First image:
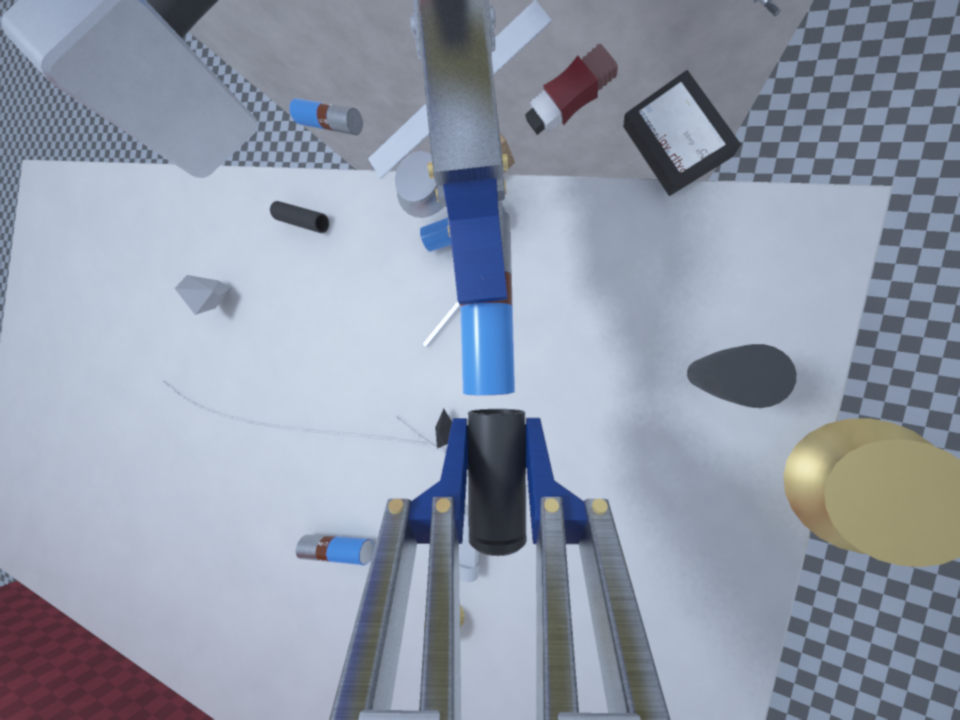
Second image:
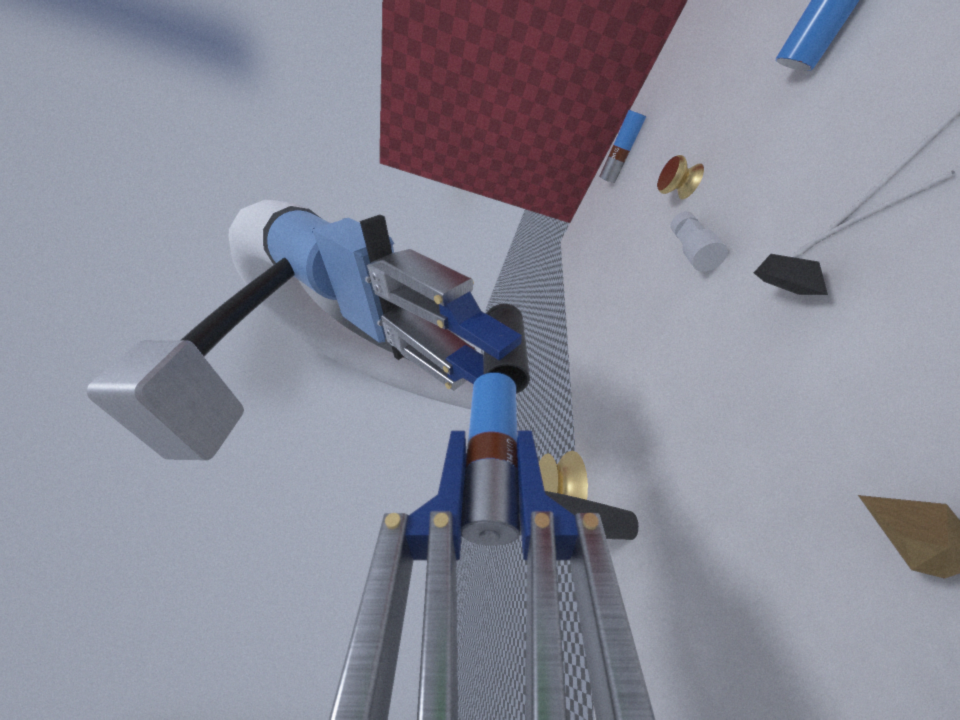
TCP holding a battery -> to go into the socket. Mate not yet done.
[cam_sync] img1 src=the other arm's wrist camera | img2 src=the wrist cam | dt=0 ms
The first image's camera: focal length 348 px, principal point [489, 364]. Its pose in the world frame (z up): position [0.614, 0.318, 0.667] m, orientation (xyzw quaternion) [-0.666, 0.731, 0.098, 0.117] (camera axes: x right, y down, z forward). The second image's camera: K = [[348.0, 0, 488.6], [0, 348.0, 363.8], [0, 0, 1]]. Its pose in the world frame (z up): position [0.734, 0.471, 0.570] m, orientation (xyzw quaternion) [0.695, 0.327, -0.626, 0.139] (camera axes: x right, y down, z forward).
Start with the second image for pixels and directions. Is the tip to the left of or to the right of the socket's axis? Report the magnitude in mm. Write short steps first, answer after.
Tip at [494, 387], socket at [506, 380]
Gap along the axis ≈ 7.7 mm
Pushed straight in, it lands at [494, 376]
Its miss has a component of 12.1 px to the left
Scale that way ≈ 1.95 px/mm
Offset = 12.1 / 1.95 = 6.2 mm
=> left, 6.2 mm
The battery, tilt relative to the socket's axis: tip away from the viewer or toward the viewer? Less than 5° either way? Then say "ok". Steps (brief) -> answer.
Tip at [494, 387]
50 mm back along its center line: [491, 481]
If it were straight, that would be at [495, 482]
The difference has a component of 1.4 px toward the viewer
At about 1.28 px/mm, that's 1.4 / 1.28 = 1.1 mm
Its rear end leans asin(1.1 / 50) = 1° that way, so its tip points away from the viewer
=> ok
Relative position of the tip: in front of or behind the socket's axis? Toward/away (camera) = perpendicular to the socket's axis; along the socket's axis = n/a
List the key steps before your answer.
The second image: tip at [494, 387], socket at [506, 380]
The first image: tip at [488, 393], socket at [496, 411]
Let g be the gap along the axis, d the offset away from the second image's camera, and s the offset to the right in the second image
s ≈ -6.2 mm
In the second image it looks 3.2 mm out along the axis: 0.72 g + 0.69 d + 0.02 s = 3.2
In the first image it looks -3.0 mm across the axis (right is positive): 1.0 d - 0.04 s = -3.0
Solving: g = 7.7 mm, d = -3.2 mm
=> in front
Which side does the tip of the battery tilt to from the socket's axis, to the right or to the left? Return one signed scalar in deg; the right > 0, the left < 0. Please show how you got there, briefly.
Tip at [494, 387]
50 mm back along its center line: [491, 481]
If it were straight, that would be at [495, 482]
The difference has a component of 4.2 px to the left
At about 2.58 px/mm, that's 4.2 / 2.58 = 1.6 mm
Its rear end leans asin(1.6 / 50) = 2° that way, so its tip points to the right
=> +2
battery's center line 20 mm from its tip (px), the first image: [487, 343]
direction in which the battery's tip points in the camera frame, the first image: [0.03, 1.00, 0.00]
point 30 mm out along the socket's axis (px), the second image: [508, 428]
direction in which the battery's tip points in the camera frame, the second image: [0.04, -0.67, 0.74]
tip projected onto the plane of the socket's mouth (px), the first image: [489, 412]
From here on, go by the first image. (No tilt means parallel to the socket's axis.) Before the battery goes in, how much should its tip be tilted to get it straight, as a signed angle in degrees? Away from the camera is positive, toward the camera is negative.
-2°
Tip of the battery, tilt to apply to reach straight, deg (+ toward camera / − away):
2°
